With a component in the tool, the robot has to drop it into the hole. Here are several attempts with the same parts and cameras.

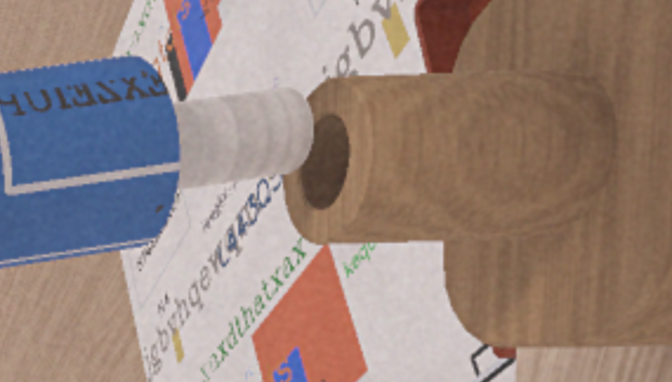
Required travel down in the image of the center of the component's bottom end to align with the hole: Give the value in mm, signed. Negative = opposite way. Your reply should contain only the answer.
3.9

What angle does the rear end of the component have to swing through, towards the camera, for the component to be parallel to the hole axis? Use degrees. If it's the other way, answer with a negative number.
-8.3

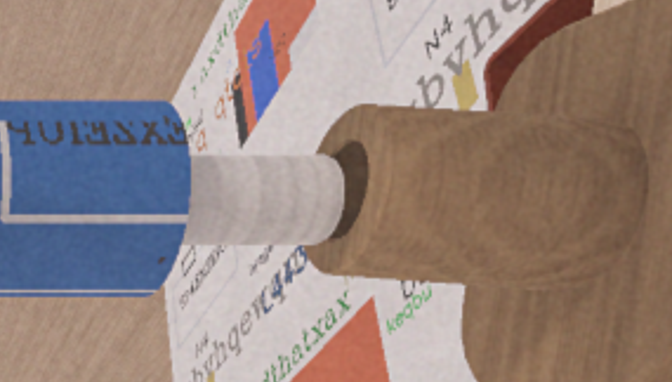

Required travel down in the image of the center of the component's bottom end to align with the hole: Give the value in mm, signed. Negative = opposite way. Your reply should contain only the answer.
-1.3

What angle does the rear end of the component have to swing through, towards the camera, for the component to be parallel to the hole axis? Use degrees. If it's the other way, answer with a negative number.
-4.5
